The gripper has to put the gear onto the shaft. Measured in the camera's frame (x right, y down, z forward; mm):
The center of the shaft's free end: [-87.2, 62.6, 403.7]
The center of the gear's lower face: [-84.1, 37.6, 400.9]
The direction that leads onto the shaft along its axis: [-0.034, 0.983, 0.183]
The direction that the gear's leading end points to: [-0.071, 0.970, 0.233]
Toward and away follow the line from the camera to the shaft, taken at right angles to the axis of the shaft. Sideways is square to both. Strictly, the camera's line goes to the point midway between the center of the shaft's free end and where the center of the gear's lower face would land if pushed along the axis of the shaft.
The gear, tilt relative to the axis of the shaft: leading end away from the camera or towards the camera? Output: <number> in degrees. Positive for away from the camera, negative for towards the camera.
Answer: +3
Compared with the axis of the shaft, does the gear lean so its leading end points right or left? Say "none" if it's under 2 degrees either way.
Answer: none
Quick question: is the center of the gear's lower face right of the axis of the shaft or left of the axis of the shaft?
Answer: right
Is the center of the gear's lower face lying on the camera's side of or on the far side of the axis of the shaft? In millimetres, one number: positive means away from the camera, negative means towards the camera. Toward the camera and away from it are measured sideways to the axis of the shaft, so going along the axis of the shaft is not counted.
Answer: +1.3
